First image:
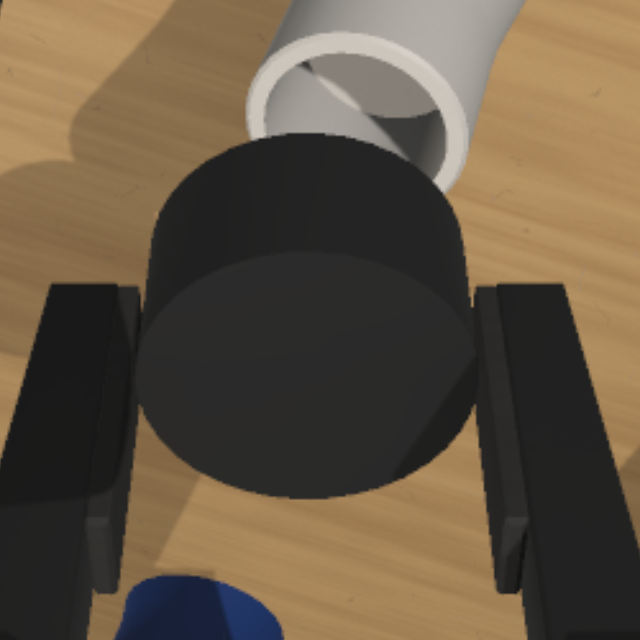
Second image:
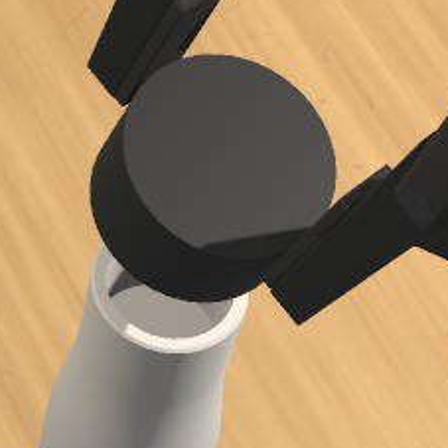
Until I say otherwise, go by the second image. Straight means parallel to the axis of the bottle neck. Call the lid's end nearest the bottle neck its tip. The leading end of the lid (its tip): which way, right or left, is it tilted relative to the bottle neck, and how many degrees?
Left, 11°
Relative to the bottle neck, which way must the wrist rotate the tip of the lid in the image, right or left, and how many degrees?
Right, 11 degrees
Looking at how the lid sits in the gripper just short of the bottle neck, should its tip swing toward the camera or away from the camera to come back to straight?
Its tip should swing 7° toward the camera.
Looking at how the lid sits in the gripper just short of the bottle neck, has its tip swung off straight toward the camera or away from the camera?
Its tip has swung 7° away from the camera.
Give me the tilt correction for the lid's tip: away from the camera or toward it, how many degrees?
Toward the camera, 7°
